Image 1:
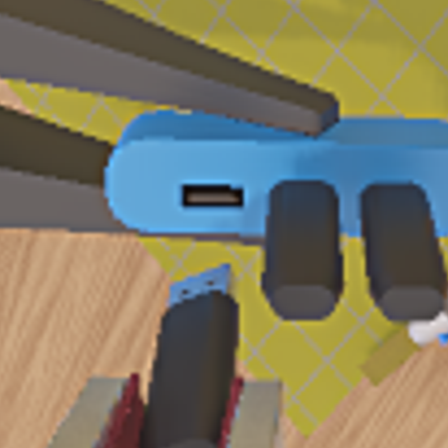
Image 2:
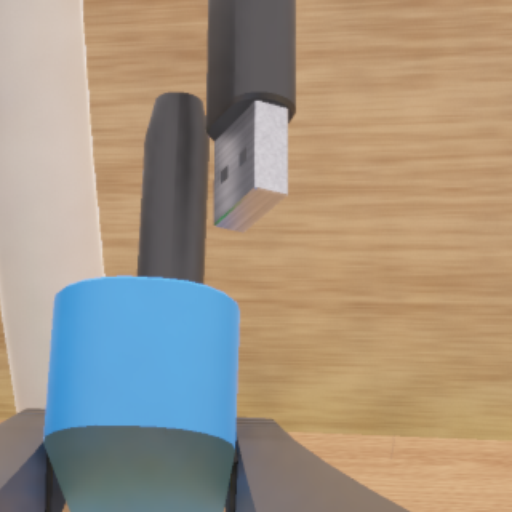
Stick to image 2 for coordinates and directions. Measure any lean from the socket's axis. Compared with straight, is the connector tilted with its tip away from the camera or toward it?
It's tilted with its tip toward the camera.

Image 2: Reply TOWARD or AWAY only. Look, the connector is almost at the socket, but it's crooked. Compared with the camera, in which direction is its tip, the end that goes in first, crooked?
TOWARD

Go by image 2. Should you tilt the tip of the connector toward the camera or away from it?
away

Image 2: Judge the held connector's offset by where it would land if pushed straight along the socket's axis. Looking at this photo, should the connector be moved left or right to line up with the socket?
It should be moved left.

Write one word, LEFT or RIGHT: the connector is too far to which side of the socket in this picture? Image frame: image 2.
RIGHT
